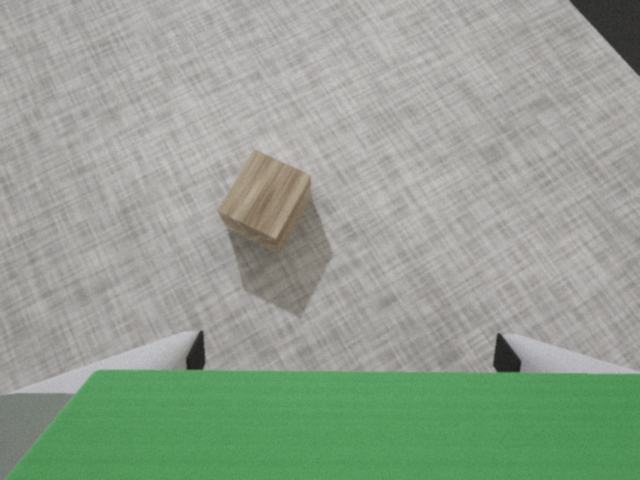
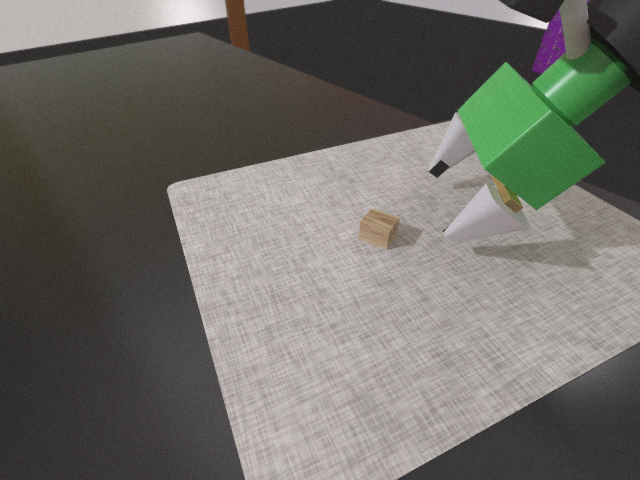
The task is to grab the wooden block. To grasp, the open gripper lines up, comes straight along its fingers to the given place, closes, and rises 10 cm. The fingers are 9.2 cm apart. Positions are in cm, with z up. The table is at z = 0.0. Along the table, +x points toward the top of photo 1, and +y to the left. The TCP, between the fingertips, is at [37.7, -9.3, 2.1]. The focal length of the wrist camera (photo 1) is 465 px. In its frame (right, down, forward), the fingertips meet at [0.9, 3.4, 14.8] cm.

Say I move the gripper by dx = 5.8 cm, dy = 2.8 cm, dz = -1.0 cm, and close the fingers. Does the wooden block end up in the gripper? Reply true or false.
true

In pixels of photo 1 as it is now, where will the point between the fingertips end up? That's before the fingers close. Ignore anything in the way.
[271, 192]

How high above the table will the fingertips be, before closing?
1.1 cm

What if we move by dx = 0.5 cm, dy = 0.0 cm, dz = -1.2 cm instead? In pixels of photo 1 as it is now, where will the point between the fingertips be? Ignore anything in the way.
[347, 336]

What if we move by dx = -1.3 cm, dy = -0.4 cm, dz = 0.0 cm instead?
[362, 392]

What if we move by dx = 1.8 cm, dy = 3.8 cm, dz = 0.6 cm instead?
[229, 288]
